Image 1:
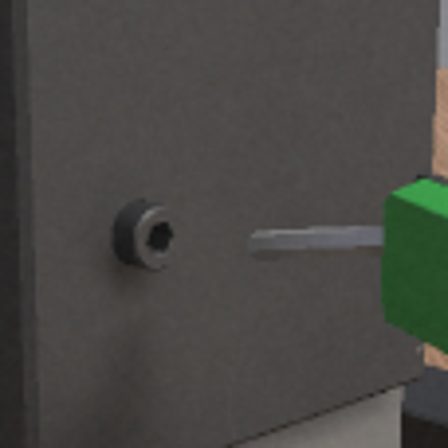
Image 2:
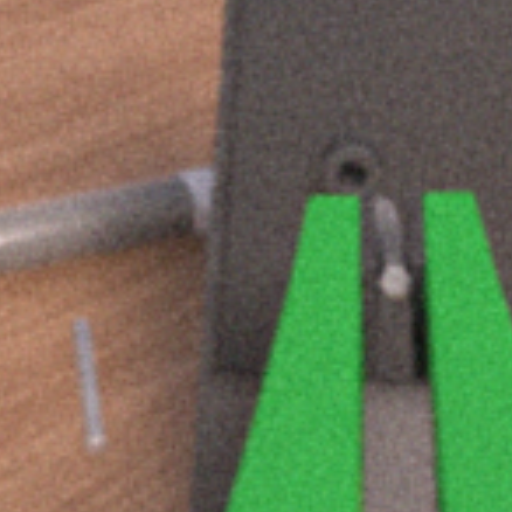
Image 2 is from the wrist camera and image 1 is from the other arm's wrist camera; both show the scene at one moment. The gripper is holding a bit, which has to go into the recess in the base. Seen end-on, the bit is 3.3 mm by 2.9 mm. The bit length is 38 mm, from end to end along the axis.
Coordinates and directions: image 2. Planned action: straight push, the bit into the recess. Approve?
Not yet. Tilt the bit's rear end 14° farther from the camera, pivoting on its tip. Roll it 7° clockwise, as seen from its rear end. Shift the bit 3.4 mm left and 0.8 mm farther from the camera. Then push it straight in.
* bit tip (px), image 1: [256, 246]
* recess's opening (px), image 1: [160, 239]
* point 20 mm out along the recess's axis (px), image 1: [288, 278]
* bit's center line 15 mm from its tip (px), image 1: [355, 241]
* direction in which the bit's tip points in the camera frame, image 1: [-0.69, -0.03, 0.72]
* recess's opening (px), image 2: [351, 176]
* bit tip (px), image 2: [380, 209]
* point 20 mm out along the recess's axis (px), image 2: [352, 246]
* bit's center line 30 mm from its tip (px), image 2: [392, 263]
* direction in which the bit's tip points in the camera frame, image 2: [-0.05, -0.06, 1.00]
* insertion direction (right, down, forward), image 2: [-0.03, -0.30, 0.95]
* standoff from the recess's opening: 11.9 mm
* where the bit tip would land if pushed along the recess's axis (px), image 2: [378, 169]
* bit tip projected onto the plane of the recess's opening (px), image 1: [182, 224]

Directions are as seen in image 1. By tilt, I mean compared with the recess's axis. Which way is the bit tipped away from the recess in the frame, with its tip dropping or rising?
dropping

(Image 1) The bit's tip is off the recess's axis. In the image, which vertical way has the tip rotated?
Down
